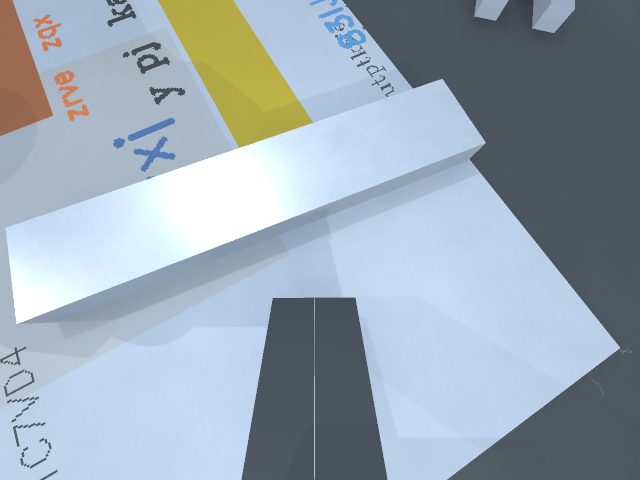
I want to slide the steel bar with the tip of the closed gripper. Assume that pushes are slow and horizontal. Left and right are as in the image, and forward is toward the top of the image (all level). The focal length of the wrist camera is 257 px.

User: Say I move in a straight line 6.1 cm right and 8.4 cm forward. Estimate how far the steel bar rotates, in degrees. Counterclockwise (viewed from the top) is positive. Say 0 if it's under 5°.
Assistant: 13

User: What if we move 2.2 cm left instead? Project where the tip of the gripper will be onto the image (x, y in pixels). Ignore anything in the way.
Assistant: [253, 310]

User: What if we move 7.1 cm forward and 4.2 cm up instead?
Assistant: [315, 40]

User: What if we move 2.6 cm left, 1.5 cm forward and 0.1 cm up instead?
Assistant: [242, 267]

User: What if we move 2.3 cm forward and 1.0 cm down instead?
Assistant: [314, 253]
